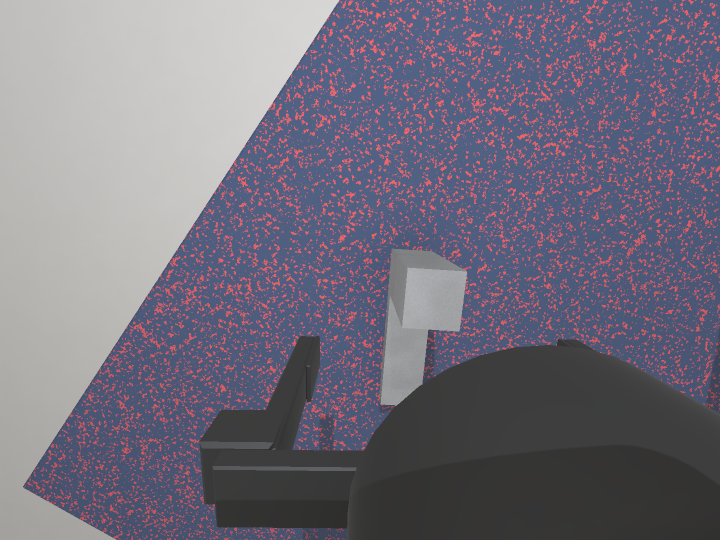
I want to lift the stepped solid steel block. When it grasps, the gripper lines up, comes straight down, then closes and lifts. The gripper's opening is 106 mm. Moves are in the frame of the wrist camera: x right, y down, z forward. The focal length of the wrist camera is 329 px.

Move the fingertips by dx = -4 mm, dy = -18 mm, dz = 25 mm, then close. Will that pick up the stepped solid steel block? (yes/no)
yes

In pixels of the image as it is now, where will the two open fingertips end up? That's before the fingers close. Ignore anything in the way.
(317, 304) and (519, 306)

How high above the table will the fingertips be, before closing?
59 mm

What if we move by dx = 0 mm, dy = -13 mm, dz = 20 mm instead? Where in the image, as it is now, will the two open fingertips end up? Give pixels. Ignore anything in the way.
(325, 315) and (532, 318)

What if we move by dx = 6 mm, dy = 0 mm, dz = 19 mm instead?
(336, 341) and (545, 344)
